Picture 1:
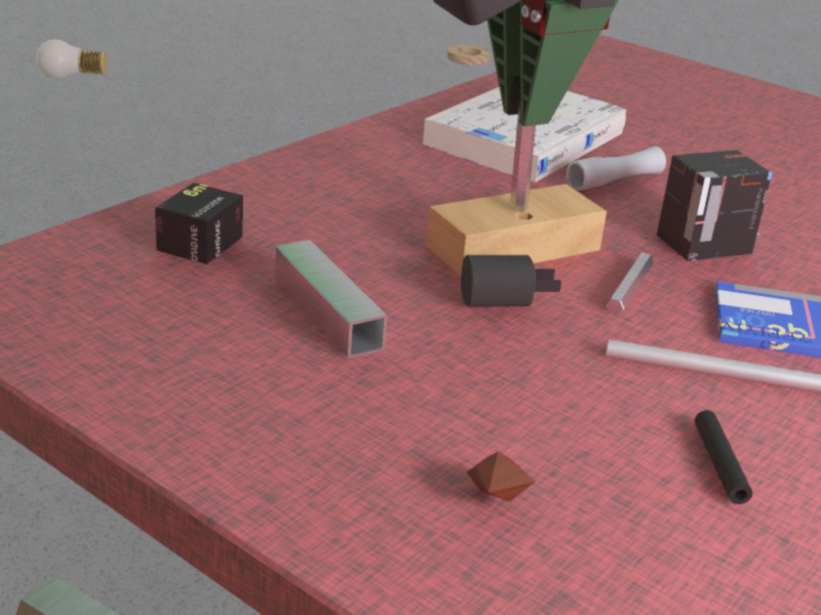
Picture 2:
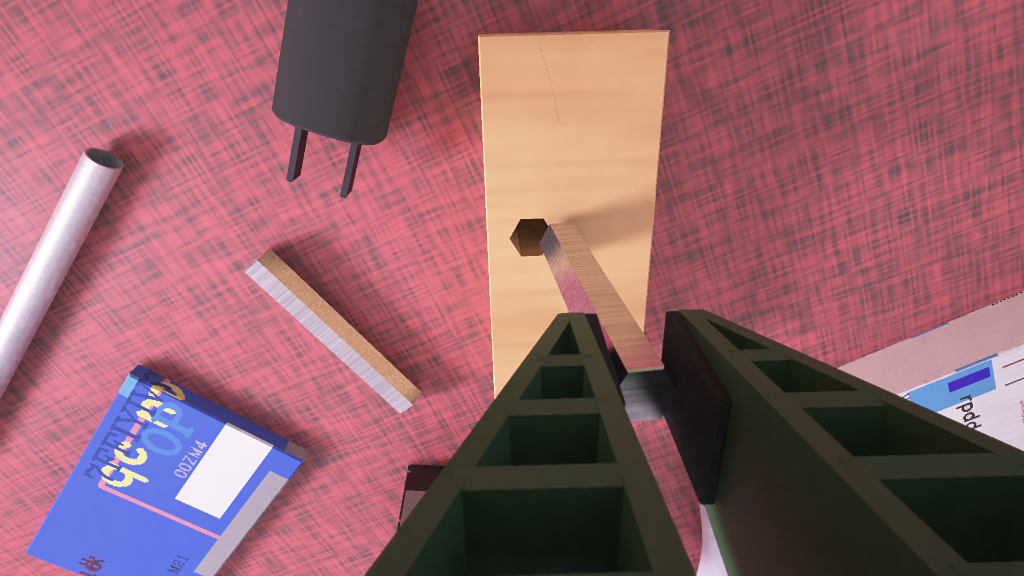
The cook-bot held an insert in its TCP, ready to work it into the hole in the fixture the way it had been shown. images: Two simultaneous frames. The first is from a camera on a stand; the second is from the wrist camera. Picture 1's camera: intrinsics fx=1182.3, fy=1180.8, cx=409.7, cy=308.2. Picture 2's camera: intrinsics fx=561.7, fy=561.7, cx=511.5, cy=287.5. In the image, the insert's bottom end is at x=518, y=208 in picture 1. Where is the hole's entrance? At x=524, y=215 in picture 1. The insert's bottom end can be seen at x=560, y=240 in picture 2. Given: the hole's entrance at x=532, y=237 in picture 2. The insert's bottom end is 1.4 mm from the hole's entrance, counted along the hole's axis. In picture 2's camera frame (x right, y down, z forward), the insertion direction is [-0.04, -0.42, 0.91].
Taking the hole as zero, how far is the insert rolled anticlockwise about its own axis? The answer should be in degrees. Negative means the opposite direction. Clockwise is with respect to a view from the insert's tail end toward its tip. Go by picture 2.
2
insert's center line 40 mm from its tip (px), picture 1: x=525, y=139
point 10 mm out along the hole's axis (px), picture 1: x=526, y=199
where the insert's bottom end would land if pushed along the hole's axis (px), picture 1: x=518, y=210
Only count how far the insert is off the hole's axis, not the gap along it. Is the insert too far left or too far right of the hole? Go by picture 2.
right
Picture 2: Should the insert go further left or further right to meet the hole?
left
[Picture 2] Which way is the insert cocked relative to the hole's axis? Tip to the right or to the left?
left
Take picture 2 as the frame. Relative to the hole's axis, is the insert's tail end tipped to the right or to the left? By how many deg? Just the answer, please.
right, 3 degrees
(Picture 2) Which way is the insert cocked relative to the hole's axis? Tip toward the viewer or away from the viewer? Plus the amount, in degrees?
toward, 1 degree
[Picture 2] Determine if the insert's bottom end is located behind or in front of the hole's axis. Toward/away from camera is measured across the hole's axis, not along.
behind
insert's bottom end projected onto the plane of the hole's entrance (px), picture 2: x=560, y=238
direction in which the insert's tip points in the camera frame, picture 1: [-0.05, 0.89, 0.45]
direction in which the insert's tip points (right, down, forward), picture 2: [-0.11, -0.42, 0.90]
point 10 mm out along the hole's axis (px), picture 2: x=535, y=253
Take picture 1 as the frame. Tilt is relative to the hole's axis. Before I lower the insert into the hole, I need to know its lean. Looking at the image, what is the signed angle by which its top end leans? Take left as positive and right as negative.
2°
